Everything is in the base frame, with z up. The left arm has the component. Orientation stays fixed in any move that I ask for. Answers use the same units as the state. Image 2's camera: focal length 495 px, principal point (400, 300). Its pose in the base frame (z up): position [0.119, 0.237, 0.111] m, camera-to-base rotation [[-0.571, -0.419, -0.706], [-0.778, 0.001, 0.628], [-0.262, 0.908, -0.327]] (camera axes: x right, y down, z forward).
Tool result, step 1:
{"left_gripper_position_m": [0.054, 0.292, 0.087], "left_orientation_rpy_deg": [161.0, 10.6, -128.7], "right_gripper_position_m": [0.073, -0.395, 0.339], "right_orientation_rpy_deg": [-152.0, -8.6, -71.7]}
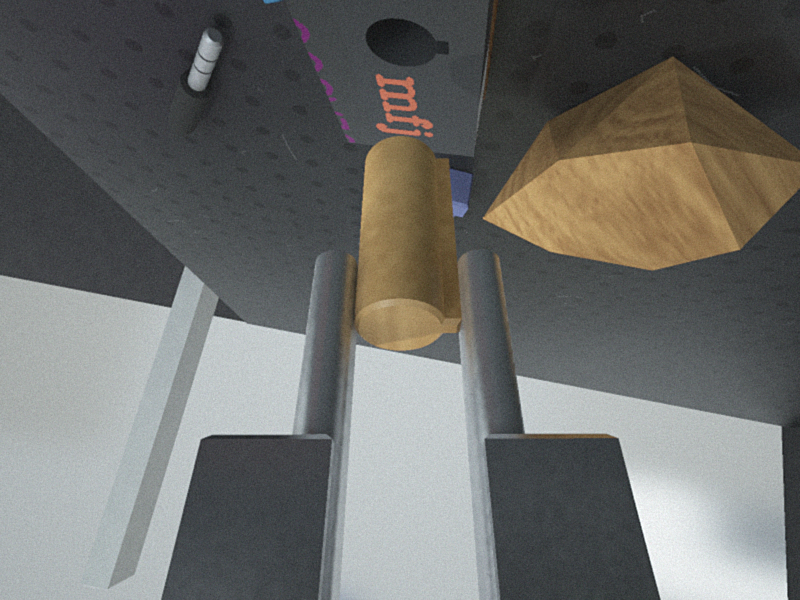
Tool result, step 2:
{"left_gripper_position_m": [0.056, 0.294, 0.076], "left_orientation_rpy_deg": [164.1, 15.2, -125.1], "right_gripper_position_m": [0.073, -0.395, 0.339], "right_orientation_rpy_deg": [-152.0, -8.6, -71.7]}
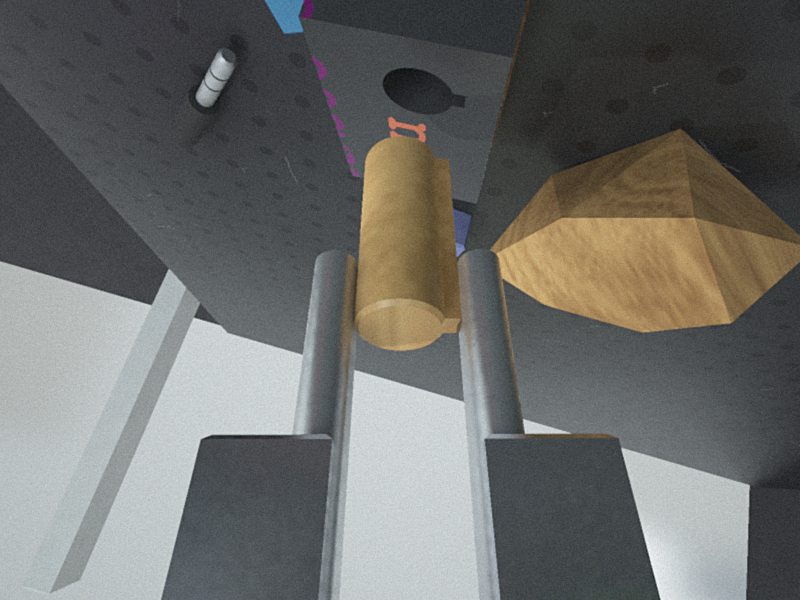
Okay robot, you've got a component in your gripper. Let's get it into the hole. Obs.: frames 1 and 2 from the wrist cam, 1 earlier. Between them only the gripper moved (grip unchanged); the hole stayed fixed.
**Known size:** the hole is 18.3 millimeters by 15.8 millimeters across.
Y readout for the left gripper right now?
0.294
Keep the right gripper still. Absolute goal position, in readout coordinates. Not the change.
[0.073, -0.395, 0.339]
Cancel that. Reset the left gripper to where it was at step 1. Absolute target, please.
[0.054, 0.292, 0.087]
